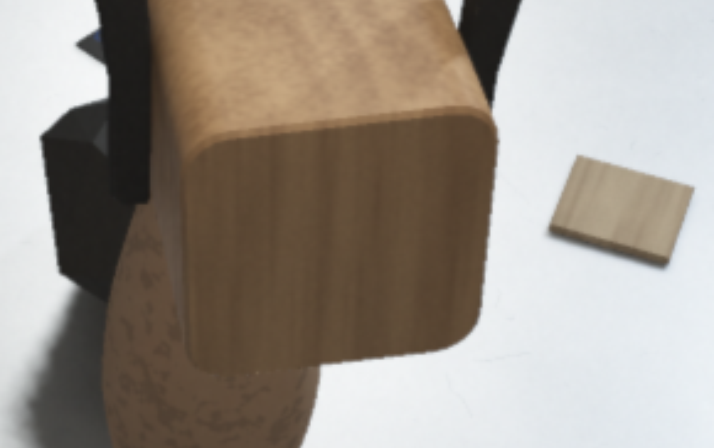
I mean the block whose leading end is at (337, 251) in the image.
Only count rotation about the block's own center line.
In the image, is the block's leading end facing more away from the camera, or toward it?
toward
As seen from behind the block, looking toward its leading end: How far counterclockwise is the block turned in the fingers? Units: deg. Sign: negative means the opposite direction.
-3
